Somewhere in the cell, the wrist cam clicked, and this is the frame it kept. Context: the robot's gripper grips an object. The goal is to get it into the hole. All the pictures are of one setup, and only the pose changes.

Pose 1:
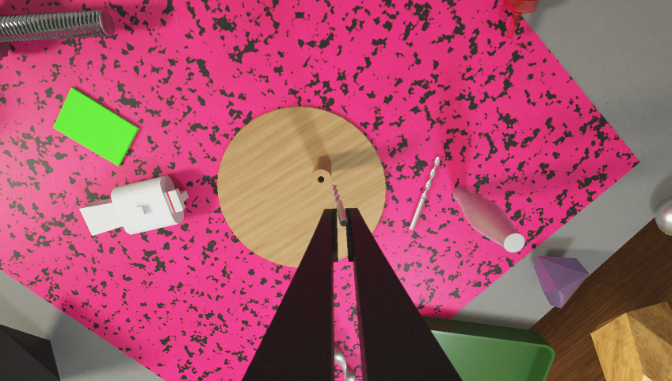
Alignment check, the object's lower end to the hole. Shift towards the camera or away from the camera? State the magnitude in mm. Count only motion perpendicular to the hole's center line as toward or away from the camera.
Towards, 1 mm
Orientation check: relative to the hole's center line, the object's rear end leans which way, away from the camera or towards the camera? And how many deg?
0°
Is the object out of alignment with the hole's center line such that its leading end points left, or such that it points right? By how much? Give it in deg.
Left, 4°
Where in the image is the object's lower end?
(334, 186)

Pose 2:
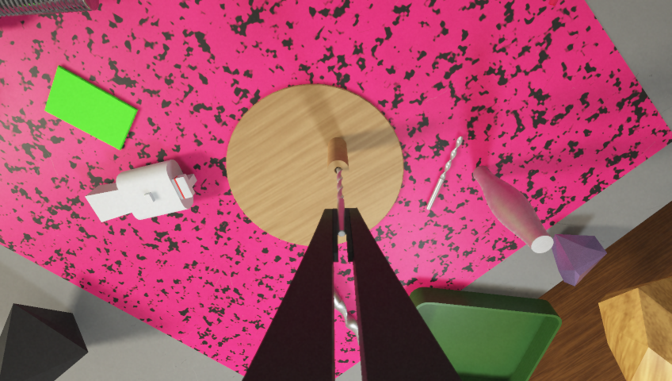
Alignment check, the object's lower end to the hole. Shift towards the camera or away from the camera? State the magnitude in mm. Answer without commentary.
Away, 1 mm
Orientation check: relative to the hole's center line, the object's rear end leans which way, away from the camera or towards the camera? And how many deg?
Away, 5°
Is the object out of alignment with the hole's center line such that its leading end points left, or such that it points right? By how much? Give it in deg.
0°
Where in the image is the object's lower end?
(339, 169)

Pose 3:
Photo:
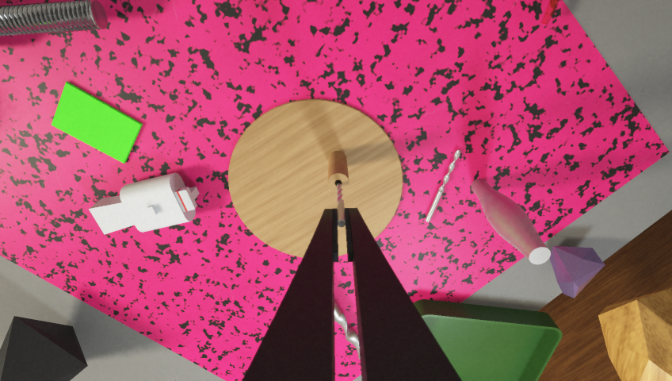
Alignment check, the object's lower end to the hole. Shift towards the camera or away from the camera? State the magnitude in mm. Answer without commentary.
Towards, 1 mm
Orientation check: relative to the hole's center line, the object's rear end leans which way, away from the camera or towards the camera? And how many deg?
Towards, 8°
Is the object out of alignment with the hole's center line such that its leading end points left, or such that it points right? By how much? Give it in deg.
0°
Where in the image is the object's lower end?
(339, 184)
